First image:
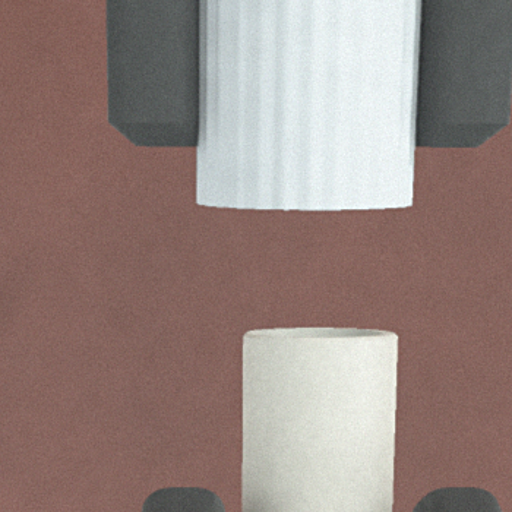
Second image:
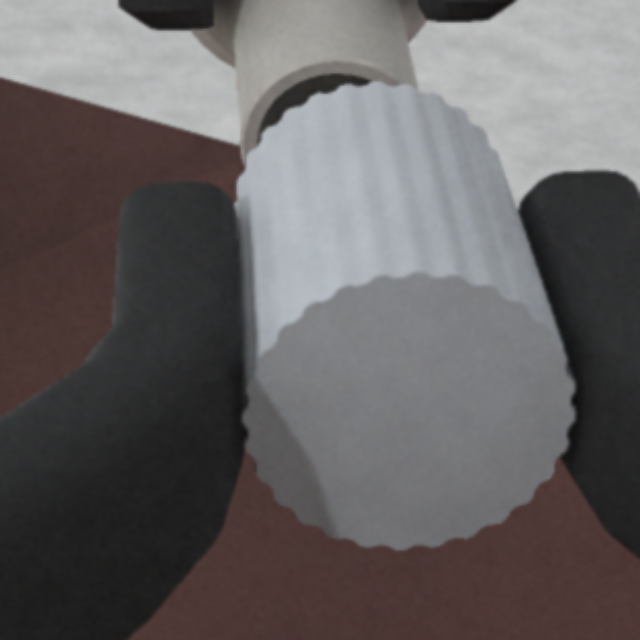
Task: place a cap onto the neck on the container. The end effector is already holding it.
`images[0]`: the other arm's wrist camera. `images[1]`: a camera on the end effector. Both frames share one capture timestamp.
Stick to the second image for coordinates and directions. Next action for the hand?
Tilt the cap's rear end 4 degrees away from the camera, pivoting on its leading end. Move the cap 2.0 mm left and 0.9 mm away from the camera. Then guide it straight on.
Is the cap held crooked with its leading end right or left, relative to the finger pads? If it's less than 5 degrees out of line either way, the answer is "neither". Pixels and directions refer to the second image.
neither
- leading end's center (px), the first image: (303, 203)
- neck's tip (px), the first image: (320, 332)
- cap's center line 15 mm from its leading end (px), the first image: (308, 28)
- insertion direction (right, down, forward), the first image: [0.00, 0.98, 0.21]
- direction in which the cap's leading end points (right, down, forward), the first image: [0.00, 0.96, 0.29]
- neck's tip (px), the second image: (333, 142)
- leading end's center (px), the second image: (370, 208)
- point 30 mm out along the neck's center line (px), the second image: (366, 375)
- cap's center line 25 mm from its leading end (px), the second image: (405, 399)
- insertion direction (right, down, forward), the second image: [-0.02, -0.57, 0.82]
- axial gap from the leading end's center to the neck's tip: 11.8 mm
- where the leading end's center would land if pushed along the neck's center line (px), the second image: (357, 127)
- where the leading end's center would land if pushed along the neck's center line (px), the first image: (301, 333)
